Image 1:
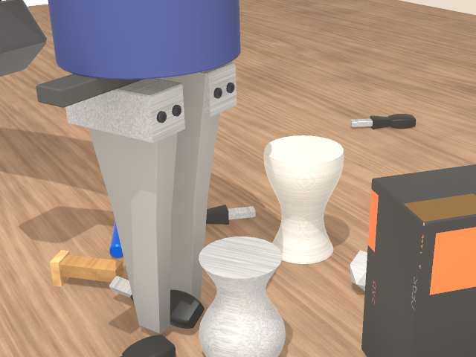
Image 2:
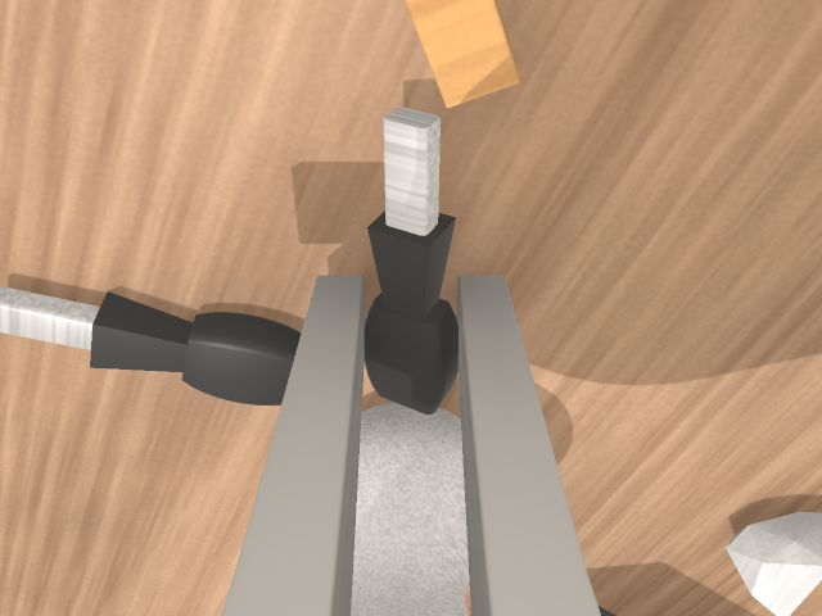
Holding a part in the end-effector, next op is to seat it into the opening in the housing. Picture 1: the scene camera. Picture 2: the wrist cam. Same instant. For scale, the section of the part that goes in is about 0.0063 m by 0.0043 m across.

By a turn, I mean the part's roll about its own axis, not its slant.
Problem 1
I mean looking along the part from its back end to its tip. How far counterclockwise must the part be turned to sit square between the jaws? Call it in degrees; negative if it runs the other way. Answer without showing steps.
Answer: -29

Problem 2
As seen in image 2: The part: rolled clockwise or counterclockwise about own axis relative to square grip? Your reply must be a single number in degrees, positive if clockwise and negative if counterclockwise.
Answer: 29

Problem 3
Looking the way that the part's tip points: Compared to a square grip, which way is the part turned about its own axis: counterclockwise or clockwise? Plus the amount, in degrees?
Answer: 29 degrees counterclockwise

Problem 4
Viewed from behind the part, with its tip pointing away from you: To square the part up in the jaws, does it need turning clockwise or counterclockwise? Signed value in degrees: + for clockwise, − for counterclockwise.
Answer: 29
